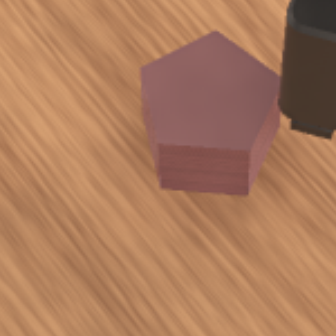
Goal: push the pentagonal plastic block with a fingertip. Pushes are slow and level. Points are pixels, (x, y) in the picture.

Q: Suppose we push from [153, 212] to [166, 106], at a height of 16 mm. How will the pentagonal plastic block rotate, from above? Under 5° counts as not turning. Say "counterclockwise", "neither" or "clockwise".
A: clockwise

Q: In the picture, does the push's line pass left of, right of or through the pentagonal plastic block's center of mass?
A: Left of it

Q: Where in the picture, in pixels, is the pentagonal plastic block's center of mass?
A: [209, 117]

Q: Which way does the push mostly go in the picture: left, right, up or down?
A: up
